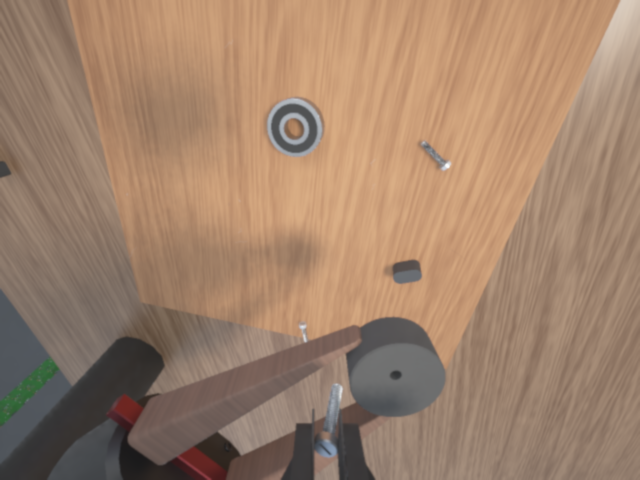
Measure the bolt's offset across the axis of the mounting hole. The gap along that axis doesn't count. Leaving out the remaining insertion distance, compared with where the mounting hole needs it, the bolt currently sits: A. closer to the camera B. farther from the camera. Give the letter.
B
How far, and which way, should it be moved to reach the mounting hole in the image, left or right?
21.6 mm right
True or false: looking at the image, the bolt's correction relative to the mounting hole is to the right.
True
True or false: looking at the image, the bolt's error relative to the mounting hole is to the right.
False
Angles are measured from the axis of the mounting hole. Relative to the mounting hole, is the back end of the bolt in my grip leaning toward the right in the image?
No
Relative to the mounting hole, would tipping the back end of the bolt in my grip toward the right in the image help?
Yes
